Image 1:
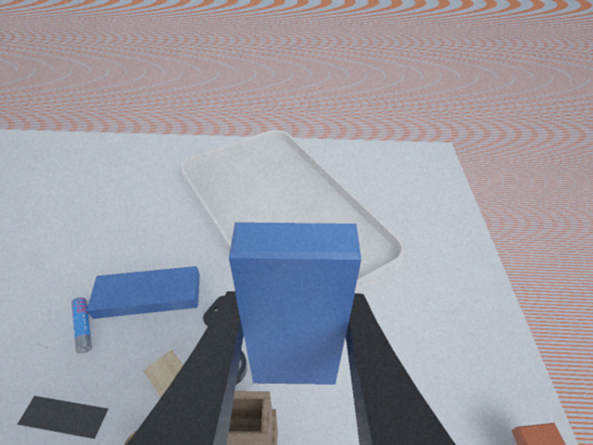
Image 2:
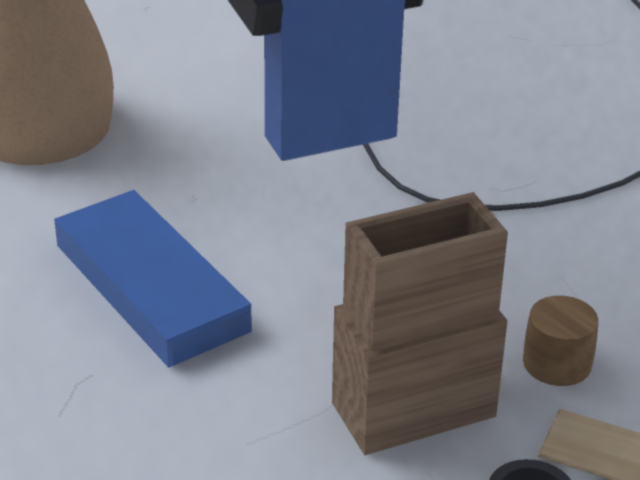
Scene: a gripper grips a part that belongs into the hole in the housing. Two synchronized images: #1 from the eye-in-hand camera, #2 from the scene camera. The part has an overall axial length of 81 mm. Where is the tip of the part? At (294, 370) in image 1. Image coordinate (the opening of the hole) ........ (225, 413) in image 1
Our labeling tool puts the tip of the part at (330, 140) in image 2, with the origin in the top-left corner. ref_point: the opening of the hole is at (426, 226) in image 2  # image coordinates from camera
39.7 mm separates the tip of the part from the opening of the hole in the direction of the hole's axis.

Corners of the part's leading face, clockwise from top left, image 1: (258, 357), (330, 358), (332, 382), (256, 381)
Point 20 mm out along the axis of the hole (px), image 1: (219, 398)
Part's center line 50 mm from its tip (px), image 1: (294, 303)
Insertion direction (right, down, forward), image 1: [0.00, 0.70, 0.72]
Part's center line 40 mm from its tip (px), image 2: (334, 2)
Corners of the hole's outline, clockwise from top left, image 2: (360, 225), (469, 199), (492, 226), (382, 254)
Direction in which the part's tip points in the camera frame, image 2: [-0.02, 0.80, 0.60]
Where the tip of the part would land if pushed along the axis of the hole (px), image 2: (328, 260)
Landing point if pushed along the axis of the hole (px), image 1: (294, 404)
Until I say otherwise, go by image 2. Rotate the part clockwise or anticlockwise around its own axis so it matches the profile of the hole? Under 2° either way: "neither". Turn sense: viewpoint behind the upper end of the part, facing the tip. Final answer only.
neither
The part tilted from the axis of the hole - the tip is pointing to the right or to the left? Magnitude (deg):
Left, 0.2°
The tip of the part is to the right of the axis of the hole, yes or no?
No
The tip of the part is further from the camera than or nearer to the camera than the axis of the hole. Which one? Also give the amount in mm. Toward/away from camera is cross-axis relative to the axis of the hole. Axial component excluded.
Nearer, 18 mm
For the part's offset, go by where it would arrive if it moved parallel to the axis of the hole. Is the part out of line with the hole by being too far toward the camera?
Yes
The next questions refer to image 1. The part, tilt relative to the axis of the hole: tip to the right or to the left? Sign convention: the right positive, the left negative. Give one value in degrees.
+0.2
